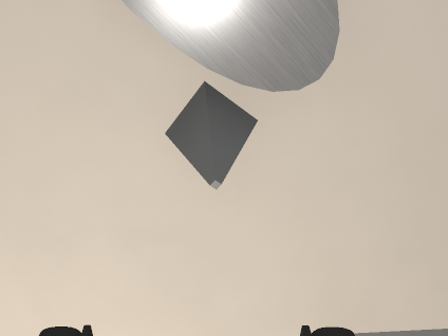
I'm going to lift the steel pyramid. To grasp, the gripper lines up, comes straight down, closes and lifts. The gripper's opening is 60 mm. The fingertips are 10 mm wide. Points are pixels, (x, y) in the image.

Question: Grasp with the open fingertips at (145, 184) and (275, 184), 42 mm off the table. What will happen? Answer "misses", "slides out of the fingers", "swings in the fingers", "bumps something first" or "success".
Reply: slides out of the fingers
